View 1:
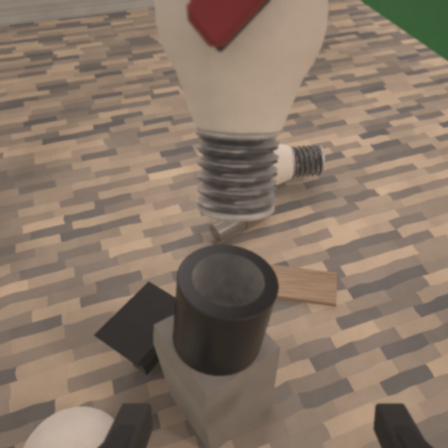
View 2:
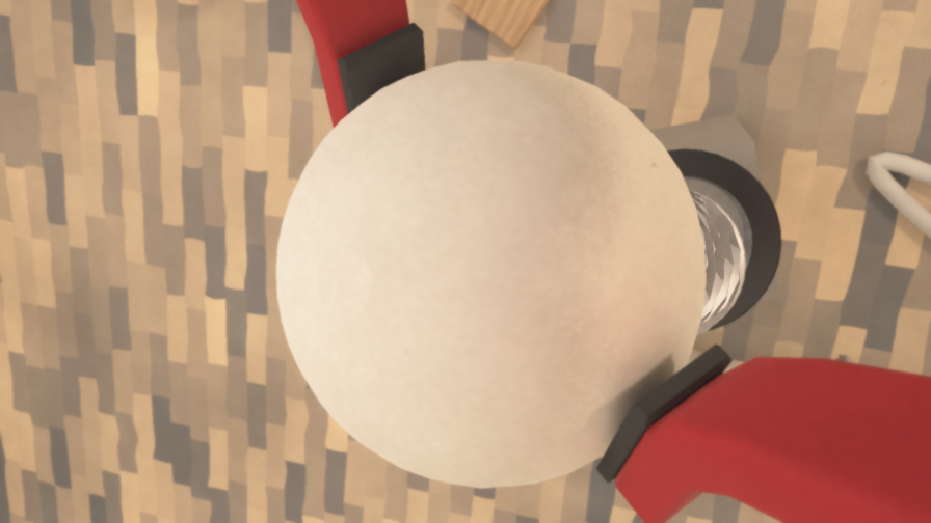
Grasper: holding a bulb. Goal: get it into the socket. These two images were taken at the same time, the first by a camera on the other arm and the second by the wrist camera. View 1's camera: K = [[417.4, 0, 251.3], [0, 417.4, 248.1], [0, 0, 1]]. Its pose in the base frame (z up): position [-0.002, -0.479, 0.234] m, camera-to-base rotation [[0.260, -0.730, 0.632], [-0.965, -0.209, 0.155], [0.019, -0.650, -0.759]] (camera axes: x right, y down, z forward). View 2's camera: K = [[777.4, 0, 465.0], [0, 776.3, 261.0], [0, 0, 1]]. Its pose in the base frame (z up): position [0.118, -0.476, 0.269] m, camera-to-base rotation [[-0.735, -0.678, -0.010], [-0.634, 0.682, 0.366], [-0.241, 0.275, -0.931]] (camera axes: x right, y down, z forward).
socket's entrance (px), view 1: (228, 278)
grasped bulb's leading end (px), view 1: (236, 209)
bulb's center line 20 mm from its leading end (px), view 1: (238, 146)
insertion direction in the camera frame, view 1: [-0.17, 0.73, 0.66]
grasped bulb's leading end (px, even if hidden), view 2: (671, 262)
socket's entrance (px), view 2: (682, 242)
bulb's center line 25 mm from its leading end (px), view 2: (606, 266)
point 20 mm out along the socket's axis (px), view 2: (680, 249)
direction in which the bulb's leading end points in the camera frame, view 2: [0.58, -0.02, 0.81]
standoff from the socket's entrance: 32.1 mm
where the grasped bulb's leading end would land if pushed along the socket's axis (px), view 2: (675, 249)
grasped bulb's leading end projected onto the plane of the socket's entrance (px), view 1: (223, 277)
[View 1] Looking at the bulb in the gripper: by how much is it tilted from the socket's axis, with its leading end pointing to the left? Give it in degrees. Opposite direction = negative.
-8
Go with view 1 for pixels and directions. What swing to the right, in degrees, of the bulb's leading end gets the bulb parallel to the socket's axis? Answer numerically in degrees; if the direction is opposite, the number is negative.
-8
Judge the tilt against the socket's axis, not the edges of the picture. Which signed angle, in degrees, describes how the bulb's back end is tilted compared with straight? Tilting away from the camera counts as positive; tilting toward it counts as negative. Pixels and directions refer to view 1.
+18°
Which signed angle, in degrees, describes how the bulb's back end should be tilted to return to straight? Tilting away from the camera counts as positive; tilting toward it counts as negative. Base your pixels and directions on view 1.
-18°
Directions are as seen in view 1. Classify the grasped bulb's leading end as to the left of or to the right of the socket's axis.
left
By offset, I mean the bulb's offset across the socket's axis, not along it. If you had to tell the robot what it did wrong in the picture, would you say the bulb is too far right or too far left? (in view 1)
I'd say it's too far left.
